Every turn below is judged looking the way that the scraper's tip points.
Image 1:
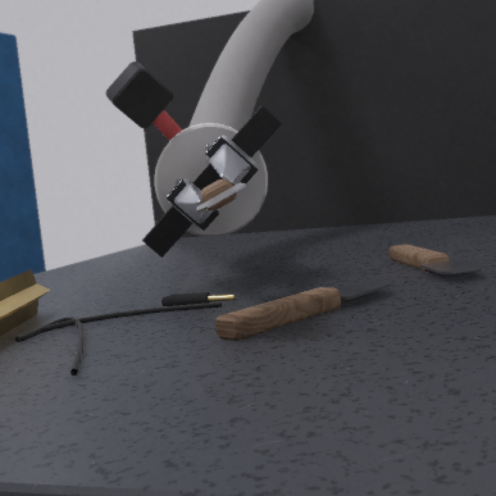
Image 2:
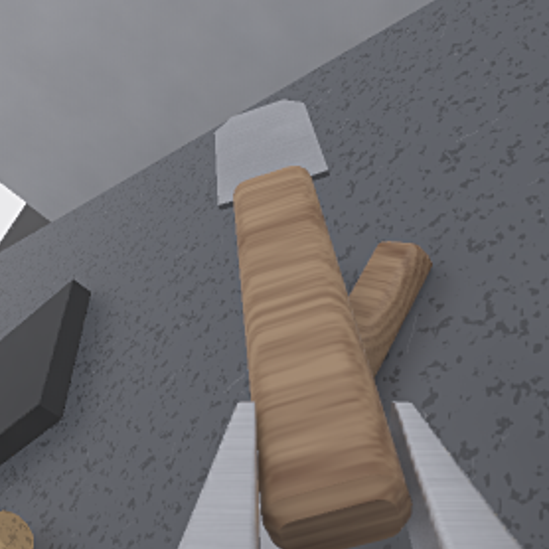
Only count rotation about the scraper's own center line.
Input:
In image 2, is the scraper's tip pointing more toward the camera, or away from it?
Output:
Away
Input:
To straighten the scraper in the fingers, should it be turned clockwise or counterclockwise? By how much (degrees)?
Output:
19° clockwise
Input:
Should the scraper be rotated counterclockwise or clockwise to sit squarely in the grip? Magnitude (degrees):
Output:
19° clockwise
